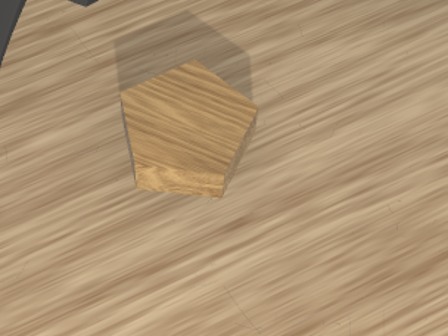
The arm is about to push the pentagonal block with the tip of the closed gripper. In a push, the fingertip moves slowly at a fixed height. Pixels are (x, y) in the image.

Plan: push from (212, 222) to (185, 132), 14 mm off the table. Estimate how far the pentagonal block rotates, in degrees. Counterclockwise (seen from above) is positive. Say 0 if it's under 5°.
0

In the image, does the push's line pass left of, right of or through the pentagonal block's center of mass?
Through it

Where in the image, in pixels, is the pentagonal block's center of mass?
(186, 131)
